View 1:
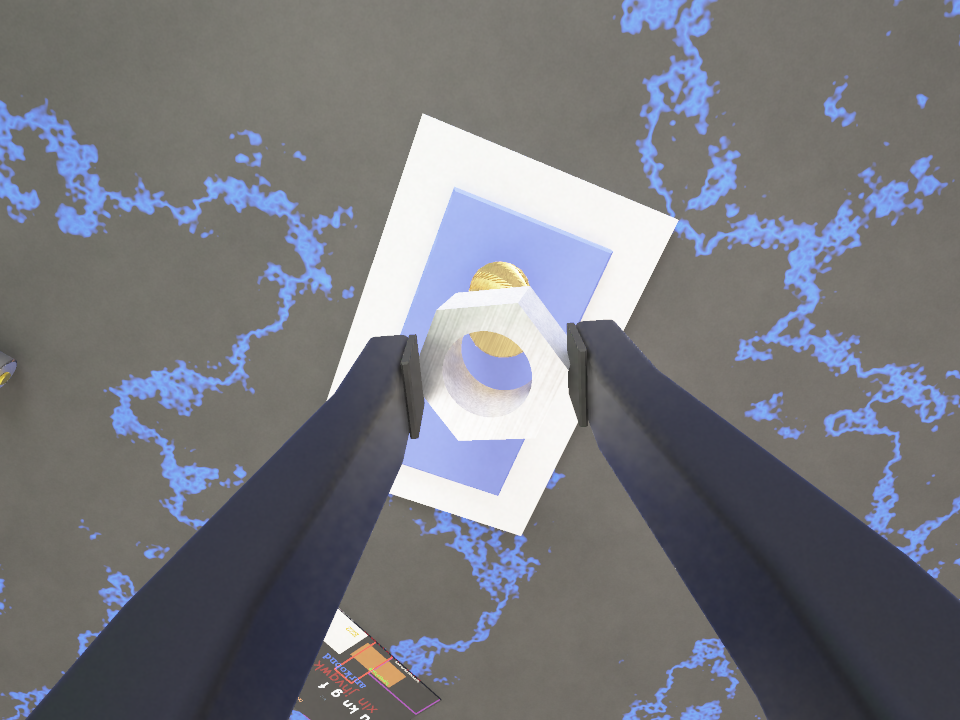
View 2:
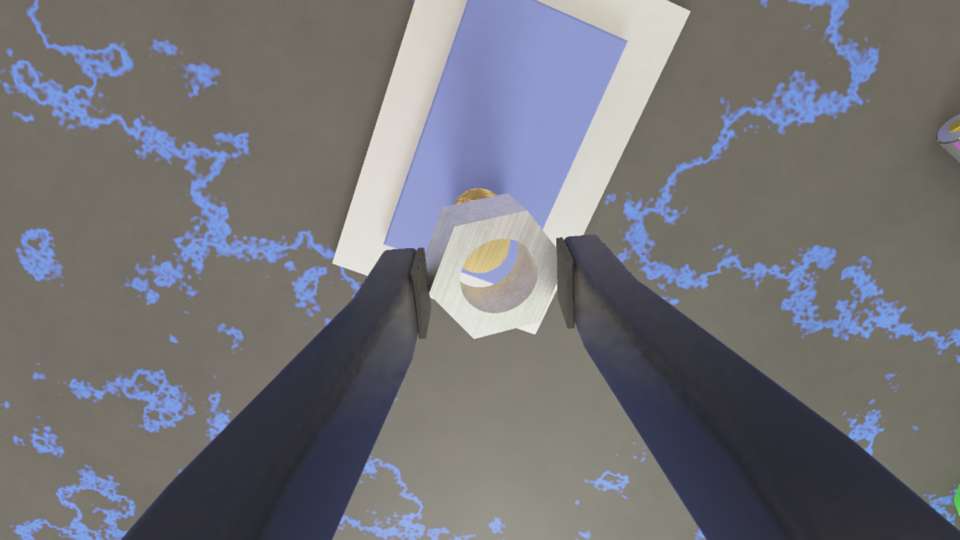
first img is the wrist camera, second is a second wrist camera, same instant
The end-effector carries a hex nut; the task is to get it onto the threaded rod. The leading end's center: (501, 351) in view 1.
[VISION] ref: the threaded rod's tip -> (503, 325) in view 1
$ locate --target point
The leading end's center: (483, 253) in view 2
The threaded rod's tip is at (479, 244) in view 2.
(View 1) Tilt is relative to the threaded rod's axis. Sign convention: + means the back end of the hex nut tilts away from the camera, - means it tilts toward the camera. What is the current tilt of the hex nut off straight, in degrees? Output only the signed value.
-3.5
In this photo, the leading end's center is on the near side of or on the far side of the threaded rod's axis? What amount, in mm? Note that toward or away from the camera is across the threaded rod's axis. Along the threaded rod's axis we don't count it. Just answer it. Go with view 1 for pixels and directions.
far side, 2.0 mm
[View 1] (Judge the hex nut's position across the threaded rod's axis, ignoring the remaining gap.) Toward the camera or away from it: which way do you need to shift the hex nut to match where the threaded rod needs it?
Toward
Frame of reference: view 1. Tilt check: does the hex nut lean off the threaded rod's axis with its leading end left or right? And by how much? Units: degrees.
right, 13.3°
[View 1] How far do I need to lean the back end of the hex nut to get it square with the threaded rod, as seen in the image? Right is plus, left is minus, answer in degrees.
13.3°
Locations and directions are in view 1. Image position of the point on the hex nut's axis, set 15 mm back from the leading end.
(488, 372)
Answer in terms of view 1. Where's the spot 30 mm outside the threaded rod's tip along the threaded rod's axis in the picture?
(509, 366)
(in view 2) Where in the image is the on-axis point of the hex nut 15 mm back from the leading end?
(497, 274)
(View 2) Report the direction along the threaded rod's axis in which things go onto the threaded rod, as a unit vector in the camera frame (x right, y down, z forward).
[-0.01, -0.36, 0.93]
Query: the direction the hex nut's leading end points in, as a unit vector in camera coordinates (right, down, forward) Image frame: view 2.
[-0.24, -0.38, 0.89]
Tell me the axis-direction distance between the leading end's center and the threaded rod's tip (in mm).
14.4 mm
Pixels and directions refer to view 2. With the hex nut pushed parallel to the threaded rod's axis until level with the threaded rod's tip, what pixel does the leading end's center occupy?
(482, 237)
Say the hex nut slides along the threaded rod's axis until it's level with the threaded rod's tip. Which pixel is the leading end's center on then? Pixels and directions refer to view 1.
(499, 333)
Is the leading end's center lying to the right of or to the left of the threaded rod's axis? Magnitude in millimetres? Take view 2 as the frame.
right, 1.2 mm
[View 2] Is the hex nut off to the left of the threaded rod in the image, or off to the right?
It's off to the right.
